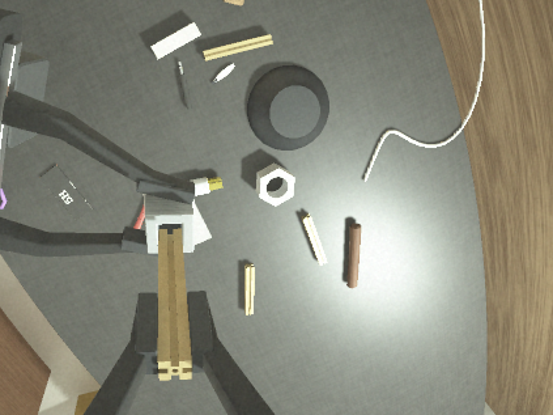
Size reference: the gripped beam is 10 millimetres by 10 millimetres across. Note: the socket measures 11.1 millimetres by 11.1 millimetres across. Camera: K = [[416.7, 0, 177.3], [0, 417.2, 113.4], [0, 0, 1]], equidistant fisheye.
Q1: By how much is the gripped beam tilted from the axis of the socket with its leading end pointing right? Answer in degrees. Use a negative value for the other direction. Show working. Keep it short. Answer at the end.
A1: Leading end at (170, 238)
50 mm back along its center line: (173, 319)
If it were straight, that would be at (173, 319)
The difference has a component of 0.0 px left
At about 2.91 px/mm, that's 0.0 / 2.91 = 0.0 mm
Its rear end leans asin(0.0 / 50) = 0° that way
Answer: 0

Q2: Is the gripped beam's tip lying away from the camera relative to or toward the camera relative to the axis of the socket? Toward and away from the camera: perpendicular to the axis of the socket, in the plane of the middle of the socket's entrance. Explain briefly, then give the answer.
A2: Leading end at (170, 238), socket at (169, 234)
Gap along the axis ≈ 8.3 mm
Pushed straight in, it lands at (170, 227)
Its miss has a component of 6.8 px toward the camera
Scale that way ≈ 1.76 px/mm
Offset = 6.8 / 1.76 = 3.9 mm
Answer: toward

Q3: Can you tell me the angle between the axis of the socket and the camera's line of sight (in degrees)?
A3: 35

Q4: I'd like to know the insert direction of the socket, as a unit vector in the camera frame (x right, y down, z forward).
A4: [-0.03, -0.31, 0.95]

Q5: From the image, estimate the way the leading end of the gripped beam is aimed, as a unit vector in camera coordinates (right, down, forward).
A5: [-0.03, -0.31, 0.95]

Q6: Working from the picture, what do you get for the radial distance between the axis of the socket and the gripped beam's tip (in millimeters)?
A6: 3.9
